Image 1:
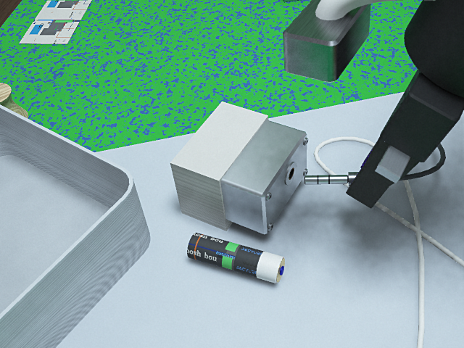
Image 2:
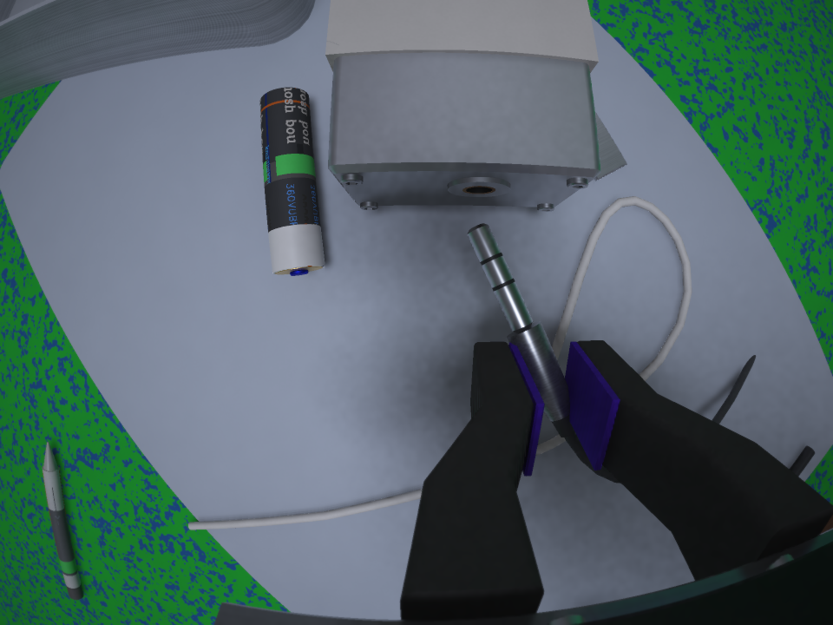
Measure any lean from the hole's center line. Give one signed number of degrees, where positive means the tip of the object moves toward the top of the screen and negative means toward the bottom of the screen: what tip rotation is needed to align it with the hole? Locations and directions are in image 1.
20

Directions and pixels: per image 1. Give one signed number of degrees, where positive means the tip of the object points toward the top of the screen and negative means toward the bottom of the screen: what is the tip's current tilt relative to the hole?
-20

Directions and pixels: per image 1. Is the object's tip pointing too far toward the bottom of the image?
Yes

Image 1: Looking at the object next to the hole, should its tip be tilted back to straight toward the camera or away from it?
Its tip should be tilted back away from the camera.

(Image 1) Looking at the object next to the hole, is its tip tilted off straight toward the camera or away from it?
Its tip is tilted off toward the camera.

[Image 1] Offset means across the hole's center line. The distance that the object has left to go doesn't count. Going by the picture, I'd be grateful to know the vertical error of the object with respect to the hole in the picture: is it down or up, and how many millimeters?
Down, 1 mm

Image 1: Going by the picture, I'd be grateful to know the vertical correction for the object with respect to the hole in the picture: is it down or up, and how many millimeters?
Up, 1 mm

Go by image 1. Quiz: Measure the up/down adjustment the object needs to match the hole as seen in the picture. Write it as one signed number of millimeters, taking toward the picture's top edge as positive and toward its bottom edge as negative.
+1 mm
